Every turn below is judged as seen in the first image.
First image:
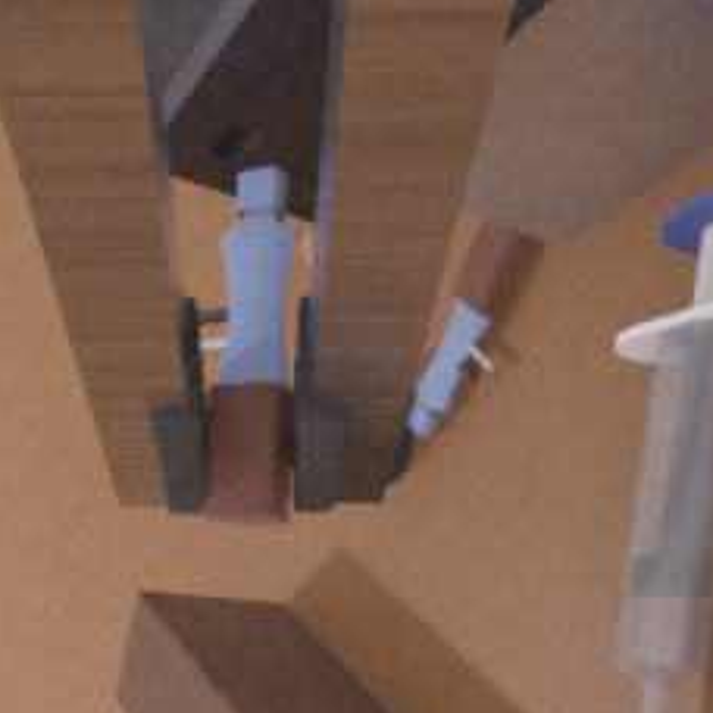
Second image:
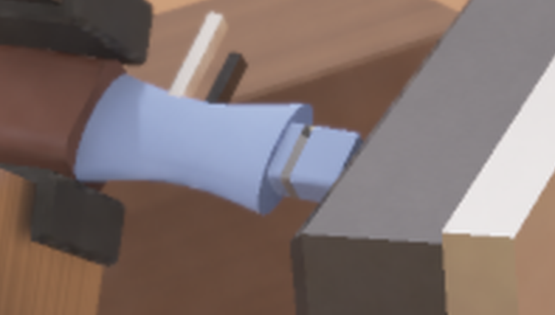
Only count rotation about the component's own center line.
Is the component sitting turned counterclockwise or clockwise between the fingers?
counterclockwise
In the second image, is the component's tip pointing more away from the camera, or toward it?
toward
